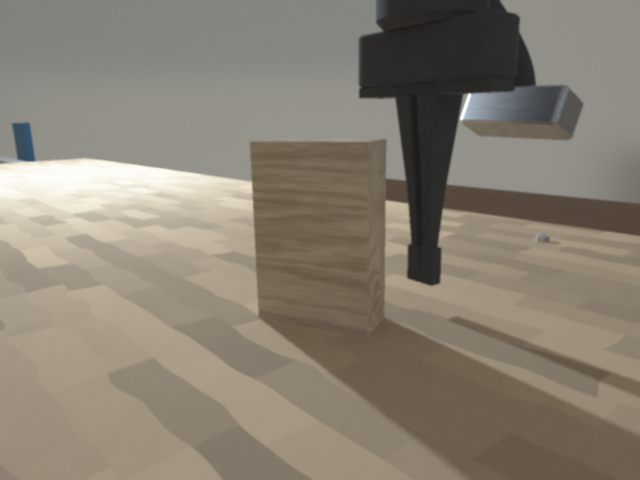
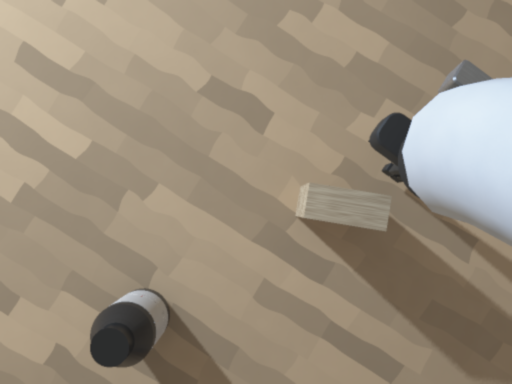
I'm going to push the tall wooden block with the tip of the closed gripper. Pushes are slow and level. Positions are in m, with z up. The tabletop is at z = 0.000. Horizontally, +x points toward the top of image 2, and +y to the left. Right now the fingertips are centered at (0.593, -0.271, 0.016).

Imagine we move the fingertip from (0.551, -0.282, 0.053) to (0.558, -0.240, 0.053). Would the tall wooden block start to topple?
No.
